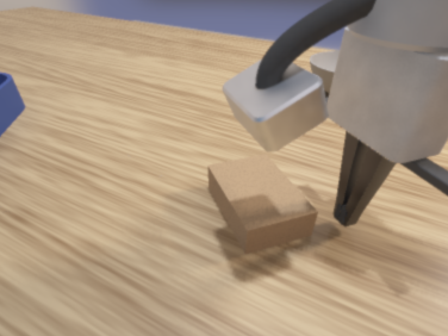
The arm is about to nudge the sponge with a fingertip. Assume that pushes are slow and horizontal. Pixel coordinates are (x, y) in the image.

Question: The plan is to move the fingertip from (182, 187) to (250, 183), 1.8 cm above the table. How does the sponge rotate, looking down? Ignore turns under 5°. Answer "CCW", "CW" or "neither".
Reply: CW
